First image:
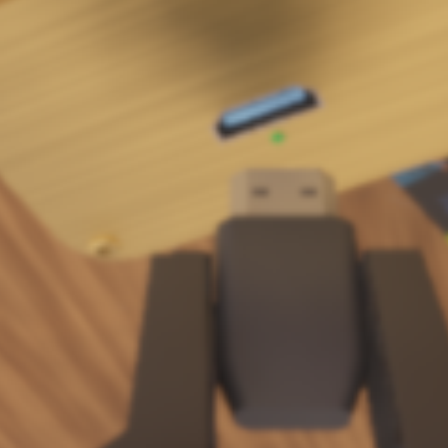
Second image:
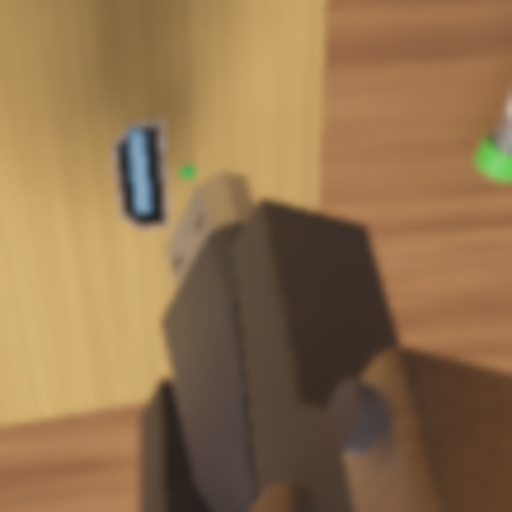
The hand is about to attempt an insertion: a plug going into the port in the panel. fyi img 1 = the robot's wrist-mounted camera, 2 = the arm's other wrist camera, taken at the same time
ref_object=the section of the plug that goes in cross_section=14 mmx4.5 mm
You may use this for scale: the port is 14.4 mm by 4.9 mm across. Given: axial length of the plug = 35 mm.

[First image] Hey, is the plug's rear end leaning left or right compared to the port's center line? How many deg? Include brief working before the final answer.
Tip at [282, 178]
30 mm back along its center line: [290, 377]
If it were straight, that would be at [314, 372]
The difference has a component of 23.8 px left
At about 8.72 px/mm, that's 23.8 / 8.72 = 2.7 mm
Its rear end leans asin(2.7 / 30) = 5° that way, so its tip points right
Answer: Left, 5°
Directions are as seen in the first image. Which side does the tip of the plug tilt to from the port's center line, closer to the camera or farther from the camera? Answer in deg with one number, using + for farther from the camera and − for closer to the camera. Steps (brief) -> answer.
If it were straight, the plug would be seen about 49° from end-on
It's seen about 50° from end-on
Its rear end leans 50 - 49 = 1° farther from the camera, so its tip points closer to the camera
Answer: -1
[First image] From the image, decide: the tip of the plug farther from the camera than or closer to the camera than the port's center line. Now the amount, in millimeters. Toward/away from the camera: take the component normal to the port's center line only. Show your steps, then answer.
The first image: tip at [282, 178], port at [264, 112]
The second image: tip at [200, 217], port at [141, 178]
Let g be the gap along the axis, d the offset away from the first image's camera, and s the offset to the right in the first image
s ≈ 1.0 mm
In the first image it looks 9.0 mm out along the axis: 0.71 g + 0.71 d = 9.0
In the second image it looks 5.1 mm across the axis (right is positive): 0.93 d + 0.36 s = 5.1
Solving: g = 7.6 mm, d = 5.1 mm
Answer: Farther, 5.1 mm
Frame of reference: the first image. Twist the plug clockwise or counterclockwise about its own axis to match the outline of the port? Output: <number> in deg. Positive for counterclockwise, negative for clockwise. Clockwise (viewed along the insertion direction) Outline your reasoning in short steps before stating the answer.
Across its tip, its midline runs from [229, 177] to [335, 178]
Matched to the port, that would run from [233, 190] to [333, 164]
So it's rolled about 24° clockwise
Answer: 24
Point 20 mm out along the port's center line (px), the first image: [282, 228]
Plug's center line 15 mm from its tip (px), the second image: [229, 324]
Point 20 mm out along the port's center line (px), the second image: [172, 303]
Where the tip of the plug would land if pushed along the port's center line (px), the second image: [187, 173]
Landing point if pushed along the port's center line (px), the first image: [275, 137]
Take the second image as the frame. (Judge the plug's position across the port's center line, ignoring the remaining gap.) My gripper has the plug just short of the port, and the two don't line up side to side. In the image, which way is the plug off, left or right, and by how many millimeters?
Right, 5.1 mm
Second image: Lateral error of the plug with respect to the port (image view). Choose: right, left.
Right
